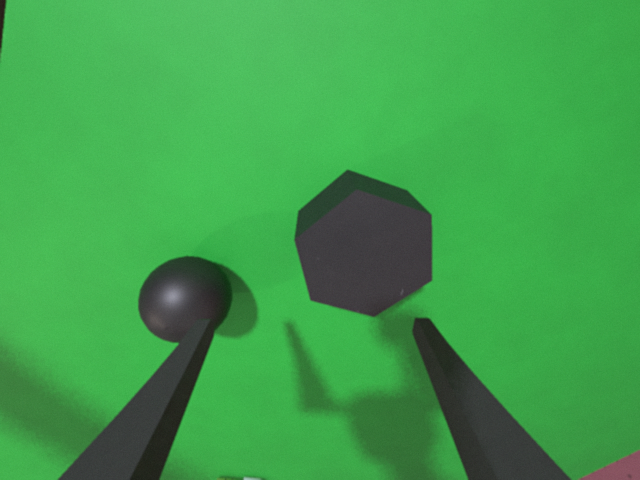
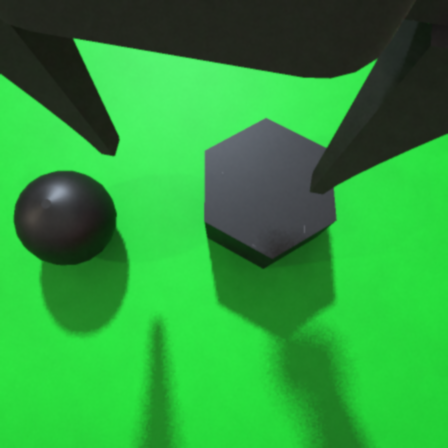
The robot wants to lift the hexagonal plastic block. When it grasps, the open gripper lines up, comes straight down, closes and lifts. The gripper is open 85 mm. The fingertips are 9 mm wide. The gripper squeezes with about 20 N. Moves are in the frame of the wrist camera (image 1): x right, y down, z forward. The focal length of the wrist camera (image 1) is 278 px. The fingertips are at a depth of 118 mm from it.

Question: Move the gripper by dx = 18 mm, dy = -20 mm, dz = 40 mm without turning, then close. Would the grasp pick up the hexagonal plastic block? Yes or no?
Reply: No
